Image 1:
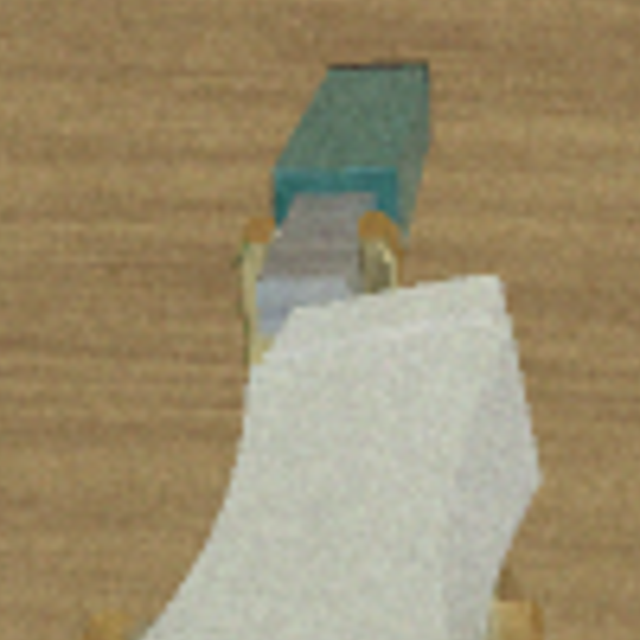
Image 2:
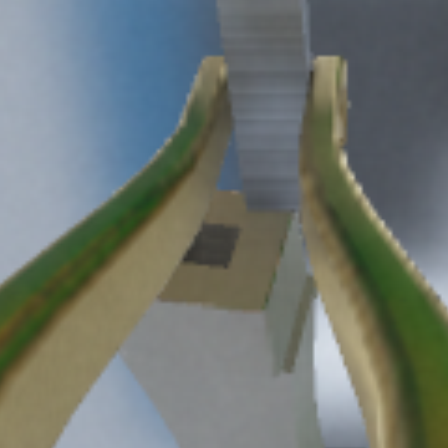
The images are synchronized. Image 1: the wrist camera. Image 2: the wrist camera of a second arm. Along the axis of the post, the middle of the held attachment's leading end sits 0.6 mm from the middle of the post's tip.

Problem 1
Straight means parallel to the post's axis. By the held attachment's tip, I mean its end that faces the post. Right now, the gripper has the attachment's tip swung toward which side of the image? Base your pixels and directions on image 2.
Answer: Left
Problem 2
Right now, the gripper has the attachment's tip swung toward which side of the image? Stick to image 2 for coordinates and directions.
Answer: Left
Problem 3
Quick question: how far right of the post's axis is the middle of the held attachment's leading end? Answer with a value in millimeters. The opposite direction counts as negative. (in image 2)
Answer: -10.8
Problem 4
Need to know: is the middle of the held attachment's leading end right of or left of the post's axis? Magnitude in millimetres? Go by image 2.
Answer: Left, 10.8 mm
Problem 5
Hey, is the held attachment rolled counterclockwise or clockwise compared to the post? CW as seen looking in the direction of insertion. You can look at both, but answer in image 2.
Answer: Counterclockwise
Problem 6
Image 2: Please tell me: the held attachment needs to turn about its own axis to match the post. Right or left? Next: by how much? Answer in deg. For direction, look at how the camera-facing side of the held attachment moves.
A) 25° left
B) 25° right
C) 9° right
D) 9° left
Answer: C
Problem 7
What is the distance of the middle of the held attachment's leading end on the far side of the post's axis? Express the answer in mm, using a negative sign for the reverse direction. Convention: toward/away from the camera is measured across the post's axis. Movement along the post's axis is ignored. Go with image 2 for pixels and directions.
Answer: -4.8
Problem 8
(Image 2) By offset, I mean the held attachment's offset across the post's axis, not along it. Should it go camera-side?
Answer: No.
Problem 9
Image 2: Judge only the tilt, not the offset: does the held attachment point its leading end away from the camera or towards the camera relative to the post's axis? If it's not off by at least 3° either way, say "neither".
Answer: neither
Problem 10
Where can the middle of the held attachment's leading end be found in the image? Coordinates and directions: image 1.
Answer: (409, 377)
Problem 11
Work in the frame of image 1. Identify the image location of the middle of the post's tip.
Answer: (302, 306)
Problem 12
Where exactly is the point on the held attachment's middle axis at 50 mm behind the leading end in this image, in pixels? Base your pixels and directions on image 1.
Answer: (347, 586)
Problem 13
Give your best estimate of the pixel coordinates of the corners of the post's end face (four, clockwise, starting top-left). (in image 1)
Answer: (255, 280), (346, 276), (349, 333), (259, 336)
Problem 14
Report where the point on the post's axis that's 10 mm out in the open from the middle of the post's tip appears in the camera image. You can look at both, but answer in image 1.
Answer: (291, 338)
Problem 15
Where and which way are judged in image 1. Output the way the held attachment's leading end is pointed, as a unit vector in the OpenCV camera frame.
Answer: [0.01, -0.44, 0.90]
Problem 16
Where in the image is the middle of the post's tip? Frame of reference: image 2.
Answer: (283, 194)
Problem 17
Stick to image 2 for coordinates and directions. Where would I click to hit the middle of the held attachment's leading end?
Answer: (197, 242)
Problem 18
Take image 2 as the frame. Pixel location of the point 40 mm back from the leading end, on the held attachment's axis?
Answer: (246, 418)
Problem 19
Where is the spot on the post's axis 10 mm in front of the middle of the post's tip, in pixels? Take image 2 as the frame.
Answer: (290, 248)
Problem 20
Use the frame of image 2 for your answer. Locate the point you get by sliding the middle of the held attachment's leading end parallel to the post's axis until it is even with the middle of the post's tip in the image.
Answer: (196, 239)
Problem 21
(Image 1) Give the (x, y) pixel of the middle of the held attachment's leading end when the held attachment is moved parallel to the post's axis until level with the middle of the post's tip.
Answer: (410, 375)
